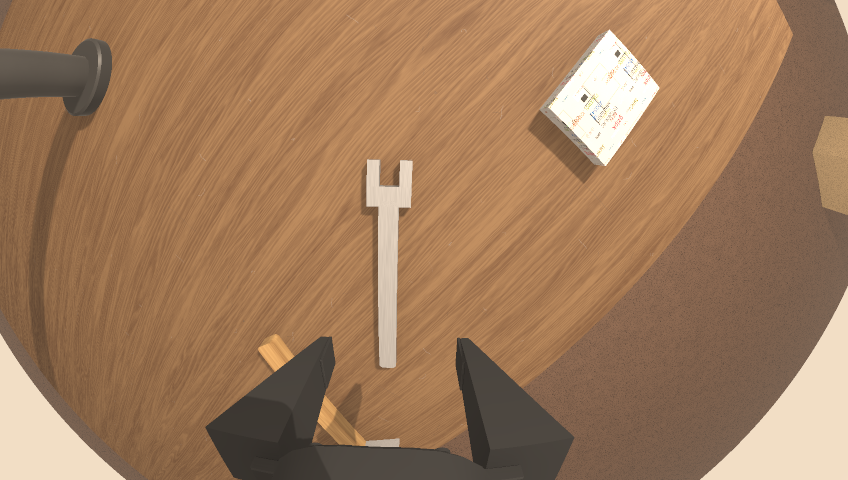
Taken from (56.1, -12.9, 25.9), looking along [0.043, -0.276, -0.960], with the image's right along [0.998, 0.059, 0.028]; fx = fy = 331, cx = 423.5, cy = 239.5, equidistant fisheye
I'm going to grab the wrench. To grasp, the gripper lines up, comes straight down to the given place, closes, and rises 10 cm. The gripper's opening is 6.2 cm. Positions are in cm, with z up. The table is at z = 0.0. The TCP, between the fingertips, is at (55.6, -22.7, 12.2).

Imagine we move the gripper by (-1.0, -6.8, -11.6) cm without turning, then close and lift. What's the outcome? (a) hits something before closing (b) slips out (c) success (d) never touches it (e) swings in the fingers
c
